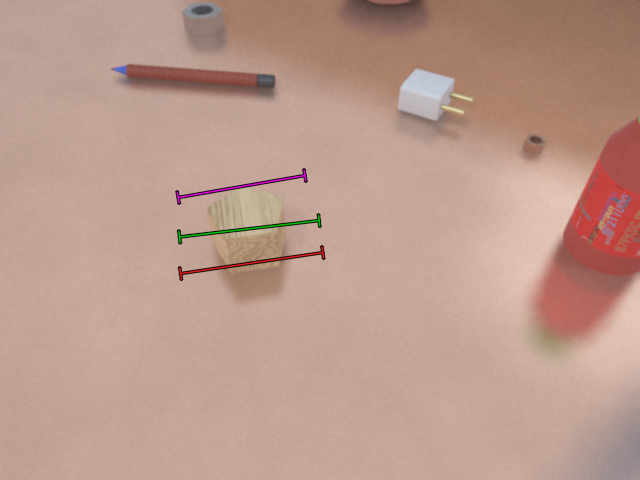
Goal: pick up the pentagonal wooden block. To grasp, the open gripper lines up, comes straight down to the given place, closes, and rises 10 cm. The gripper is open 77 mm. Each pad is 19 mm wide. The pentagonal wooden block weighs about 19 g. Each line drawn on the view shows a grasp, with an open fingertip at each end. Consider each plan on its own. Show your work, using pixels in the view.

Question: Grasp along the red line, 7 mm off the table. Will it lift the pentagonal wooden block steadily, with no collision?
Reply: Open fingertips: [180, 273] and [322, 252]
Way in: clear.
The fingers overlap it by 20 mm from their tips.
Width at the pads: 31 mm
Once gripped, the pads press on it about 20° from head-on.
Weight: about 19 g
Center of mass: [249, 229], 16 mm horizontally from the middle of where it's gripped
The pads can hold that.
Answer: Yes.

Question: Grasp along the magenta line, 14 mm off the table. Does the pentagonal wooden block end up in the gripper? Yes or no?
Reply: Open fingertips: [178, 197] and [304, 175]
Way in: clear.
Between the pads: nothing. They close 5 mm to the side of it.
Answer: No
